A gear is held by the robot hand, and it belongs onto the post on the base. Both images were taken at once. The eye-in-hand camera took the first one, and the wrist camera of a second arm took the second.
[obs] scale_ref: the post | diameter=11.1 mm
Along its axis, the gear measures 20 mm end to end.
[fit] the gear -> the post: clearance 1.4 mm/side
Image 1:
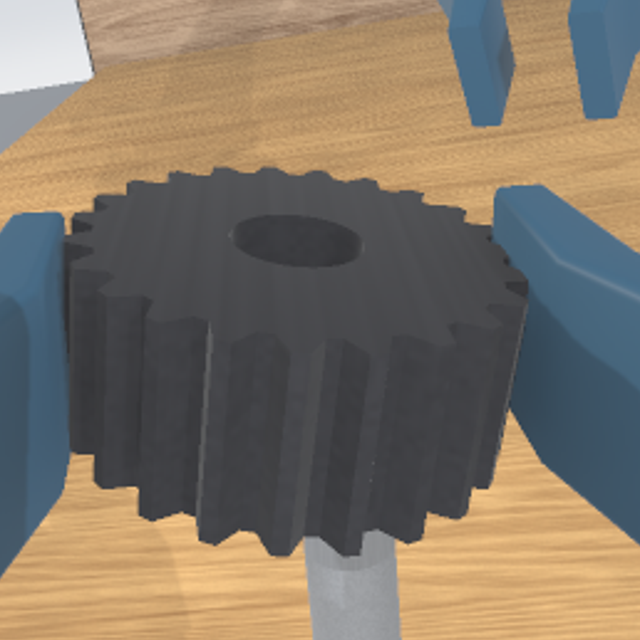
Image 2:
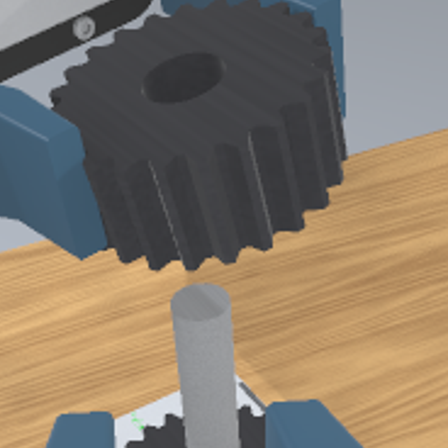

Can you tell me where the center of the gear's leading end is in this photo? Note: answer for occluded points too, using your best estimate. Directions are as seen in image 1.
(280, 407)
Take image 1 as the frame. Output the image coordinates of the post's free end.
(348, 539)
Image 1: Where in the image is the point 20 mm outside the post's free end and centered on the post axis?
(337, 394)
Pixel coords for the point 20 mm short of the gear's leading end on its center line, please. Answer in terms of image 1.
(297, 239)
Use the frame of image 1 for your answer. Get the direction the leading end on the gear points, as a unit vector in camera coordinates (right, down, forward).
[-0.07, 0.93, 0.35]
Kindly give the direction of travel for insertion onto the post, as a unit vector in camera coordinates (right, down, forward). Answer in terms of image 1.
[0.10, 0.94, 0.32]
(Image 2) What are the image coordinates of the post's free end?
(200, 301)
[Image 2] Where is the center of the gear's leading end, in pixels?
(210, 178)
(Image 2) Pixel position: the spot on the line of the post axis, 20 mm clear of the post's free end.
(192, 209)
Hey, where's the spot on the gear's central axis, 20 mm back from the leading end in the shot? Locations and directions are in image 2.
(182, 77)
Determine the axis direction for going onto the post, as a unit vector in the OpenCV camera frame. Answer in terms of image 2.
[0.11, 0.71, 0.70]
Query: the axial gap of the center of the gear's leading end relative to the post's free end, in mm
21.5 mm
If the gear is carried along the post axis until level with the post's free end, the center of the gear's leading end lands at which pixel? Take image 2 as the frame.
(217, 277)
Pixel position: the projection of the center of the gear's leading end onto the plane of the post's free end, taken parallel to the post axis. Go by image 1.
(296, 566)
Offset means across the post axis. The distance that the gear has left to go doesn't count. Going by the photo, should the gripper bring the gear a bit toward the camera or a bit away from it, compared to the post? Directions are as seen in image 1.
A bit away from the camera, 4.2 mm.
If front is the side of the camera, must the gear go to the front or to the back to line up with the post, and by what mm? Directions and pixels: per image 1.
To the back, 4.2 mm.
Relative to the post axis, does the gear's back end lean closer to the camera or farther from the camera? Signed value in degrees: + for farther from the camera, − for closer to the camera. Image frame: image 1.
-1.4
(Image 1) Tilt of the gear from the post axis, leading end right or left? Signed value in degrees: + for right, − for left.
-10.1
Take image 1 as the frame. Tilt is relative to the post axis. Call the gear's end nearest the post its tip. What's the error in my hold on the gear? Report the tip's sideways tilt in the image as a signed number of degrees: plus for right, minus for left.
-10.1°
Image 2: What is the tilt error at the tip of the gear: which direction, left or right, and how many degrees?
Right, 9.5°
